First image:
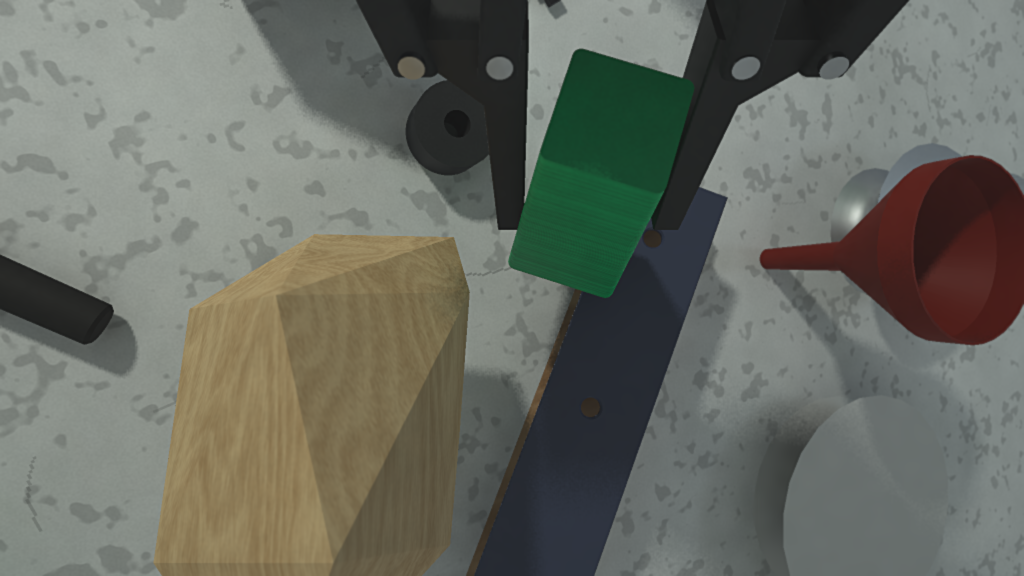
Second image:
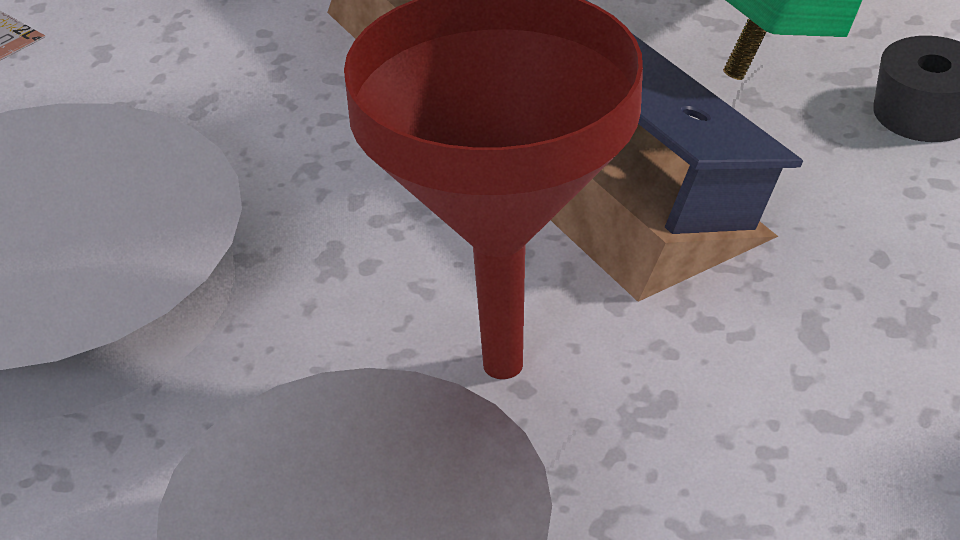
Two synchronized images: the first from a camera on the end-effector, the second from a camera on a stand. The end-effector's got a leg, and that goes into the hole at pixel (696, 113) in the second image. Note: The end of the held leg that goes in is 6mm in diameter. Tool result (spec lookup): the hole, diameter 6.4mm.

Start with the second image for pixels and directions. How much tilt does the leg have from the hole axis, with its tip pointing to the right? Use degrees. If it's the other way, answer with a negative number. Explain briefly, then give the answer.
Tip at (733, 74)
10 mm back along its center line: (749, 40)
If it were straight, that would be at (747, 39)
The difference has a component of 2.5 px to the right
At about 3.97 px/mm, that's 2.5 / 3.97 = 0.6 mm
Its tail end leans asin(0.6 / 10) = 3° that way, so its tip points to the left
Final answer: -3
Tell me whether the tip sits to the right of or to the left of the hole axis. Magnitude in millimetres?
4.9 mm right
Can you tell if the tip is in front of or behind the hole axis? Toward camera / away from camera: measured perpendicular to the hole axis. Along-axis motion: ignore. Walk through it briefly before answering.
The second image: tip at (733, 74), hole at (696, 113)
The first image: tip at (566, 251), hole at (653, 238)
Let g be the gap along the axis, d the offset away from the second image's camera, and s the offset to the right in the second image
s ≈ 4.9 mm
In the second image it looks 12.6 mm out along the axis: 0.95 g + 0.33 d = 12.6
In the first image it looks -23.4 mm out along the axis: 0.32 g - 0.88 d + 0.36 s = -23.4
Solving: g = 3.0 mm, d = 29.7 mm
Final answer: Behind
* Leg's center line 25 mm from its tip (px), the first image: (575, 228)
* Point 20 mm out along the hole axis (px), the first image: (669, 223)
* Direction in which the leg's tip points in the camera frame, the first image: [-0.01, 0.20, 0.98]
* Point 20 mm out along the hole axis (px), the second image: (726, 37)
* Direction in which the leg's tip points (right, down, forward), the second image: [-0.34, 0.80, 0.50]
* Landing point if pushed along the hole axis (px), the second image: (728, 85)
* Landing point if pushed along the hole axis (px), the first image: (565, 253)
